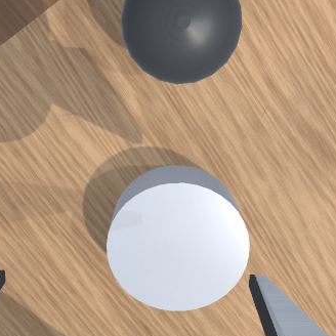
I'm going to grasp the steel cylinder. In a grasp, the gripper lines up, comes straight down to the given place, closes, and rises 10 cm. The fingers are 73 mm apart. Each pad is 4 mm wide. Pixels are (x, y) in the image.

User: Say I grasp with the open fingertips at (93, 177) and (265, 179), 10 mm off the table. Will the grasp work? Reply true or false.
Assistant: false
